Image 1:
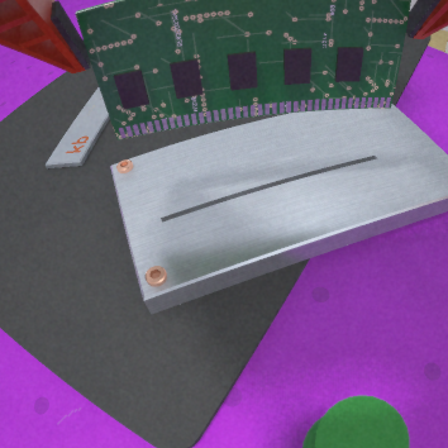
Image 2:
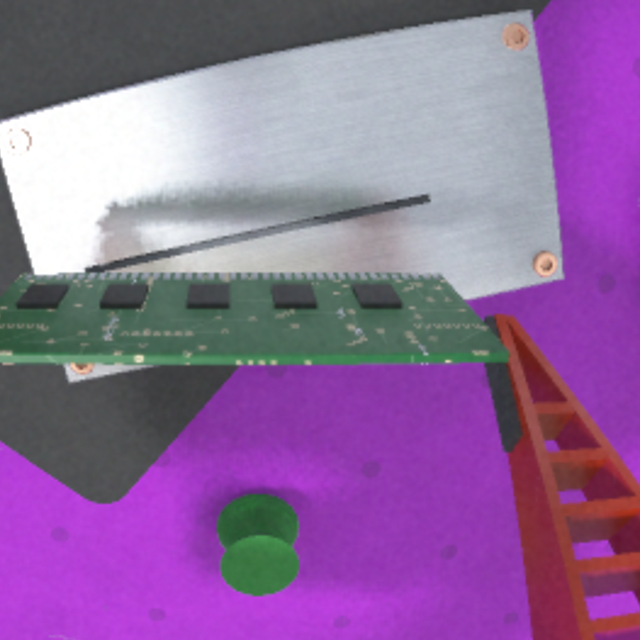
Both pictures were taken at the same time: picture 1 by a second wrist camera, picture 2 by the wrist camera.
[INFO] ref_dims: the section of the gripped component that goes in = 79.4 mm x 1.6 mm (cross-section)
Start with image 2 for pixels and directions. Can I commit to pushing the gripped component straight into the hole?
Not yet. Turn the gripped component 13° anticlockwise, as seen from its rear end. Move the gripped component 5.6 mm to the right and 1.2 mm toward the top of the picture. Then push it straight in.
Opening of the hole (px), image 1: [277, 183]
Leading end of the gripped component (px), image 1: [258, 115]
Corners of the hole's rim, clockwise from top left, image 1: [164, 216], [371, 156], [374, 159], [166, 220]
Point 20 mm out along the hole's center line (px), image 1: [277, 134]
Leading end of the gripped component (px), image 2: [231, 276]
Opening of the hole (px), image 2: [256, 233]
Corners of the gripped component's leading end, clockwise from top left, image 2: [31, 273], [431, 273], [430, 281], [31, 281]
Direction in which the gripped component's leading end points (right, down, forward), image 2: [0.00, -0.33, 0.94]
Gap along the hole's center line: 28.5 mm
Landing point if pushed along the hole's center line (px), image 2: [231, 239]
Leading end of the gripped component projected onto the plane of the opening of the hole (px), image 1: [261, 187]
